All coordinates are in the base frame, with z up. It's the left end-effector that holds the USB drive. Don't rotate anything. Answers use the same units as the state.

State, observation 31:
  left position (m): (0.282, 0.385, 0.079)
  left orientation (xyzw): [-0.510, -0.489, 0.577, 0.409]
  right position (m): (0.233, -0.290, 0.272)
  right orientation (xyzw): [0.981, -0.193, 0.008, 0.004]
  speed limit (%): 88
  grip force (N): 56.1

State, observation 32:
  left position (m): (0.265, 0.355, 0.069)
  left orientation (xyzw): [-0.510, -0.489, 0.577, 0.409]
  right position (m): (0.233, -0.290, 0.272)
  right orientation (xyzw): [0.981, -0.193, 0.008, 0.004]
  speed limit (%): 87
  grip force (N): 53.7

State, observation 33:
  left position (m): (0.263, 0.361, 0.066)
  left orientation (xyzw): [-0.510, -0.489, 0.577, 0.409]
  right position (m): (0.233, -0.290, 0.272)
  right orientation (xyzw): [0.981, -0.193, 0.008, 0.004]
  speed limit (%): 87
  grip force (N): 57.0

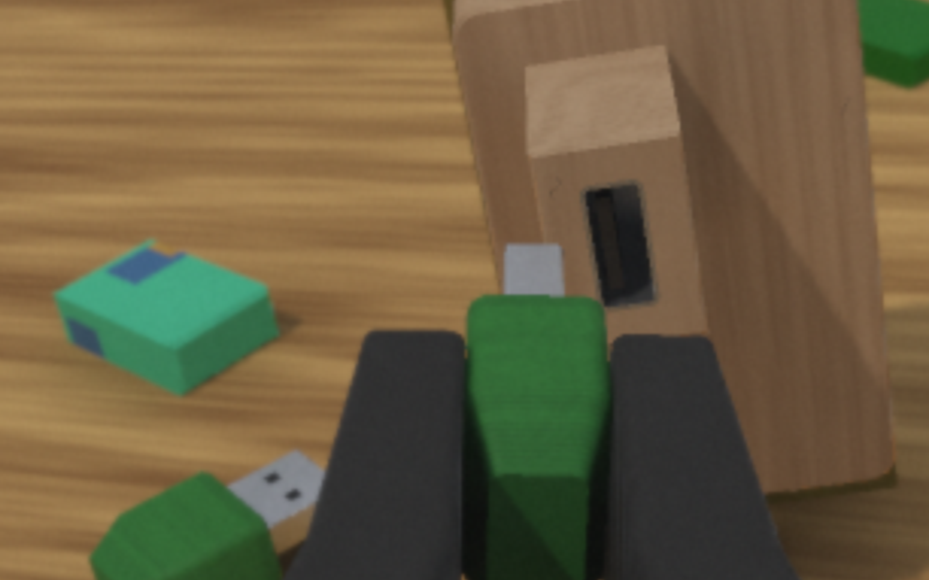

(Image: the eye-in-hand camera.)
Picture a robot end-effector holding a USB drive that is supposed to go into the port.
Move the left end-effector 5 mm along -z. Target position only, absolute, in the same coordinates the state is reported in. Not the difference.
(0.263, 0.361, 0.061)
